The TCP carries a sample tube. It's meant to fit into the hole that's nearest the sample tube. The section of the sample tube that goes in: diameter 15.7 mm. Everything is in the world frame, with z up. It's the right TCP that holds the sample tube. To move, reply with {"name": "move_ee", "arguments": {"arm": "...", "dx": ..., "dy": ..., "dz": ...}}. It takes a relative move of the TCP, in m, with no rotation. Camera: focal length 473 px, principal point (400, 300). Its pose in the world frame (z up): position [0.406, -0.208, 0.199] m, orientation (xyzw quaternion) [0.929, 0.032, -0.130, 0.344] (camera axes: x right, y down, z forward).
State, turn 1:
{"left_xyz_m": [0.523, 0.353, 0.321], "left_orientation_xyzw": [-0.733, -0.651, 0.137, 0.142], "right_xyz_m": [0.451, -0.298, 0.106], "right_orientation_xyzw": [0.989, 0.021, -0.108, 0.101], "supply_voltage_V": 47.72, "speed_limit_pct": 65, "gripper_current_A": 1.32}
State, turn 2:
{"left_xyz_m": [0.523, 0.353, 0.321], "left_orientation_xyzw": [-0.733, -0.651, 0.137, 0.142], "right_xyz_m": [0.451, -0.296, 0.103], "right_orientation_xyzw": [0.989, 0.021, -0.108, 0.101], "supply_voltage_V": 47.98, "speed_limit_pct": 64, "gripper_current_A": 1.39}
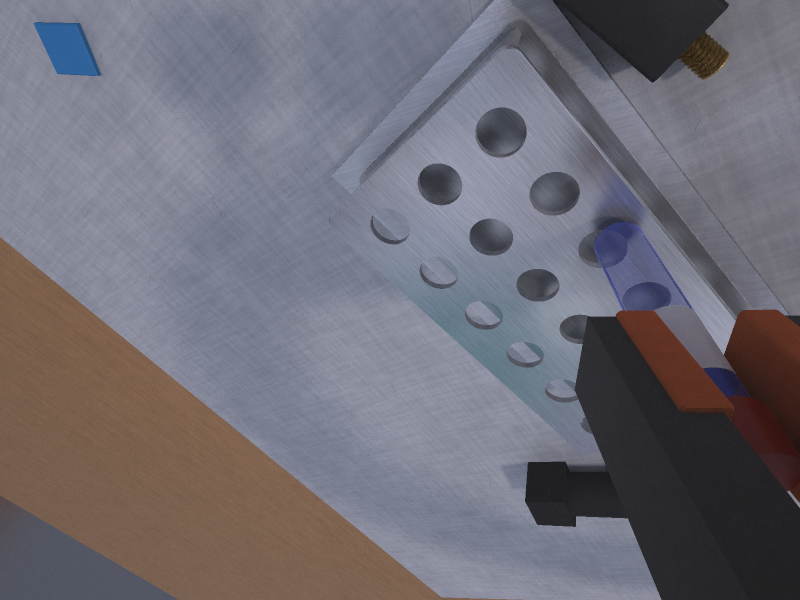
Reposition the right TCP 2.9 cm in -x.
{"name": "move_ee", "arguments": {"arm": "right", "dx": -0.029, "dy": 0.000, "dz": 0.000}}

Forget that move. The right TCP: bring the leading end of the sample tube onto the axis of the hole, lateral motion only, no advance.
{"name": "move_ee", "arguments": {"arm": "right", "dx": -0.003, "dy": -0.007, "dz": 0.000}}
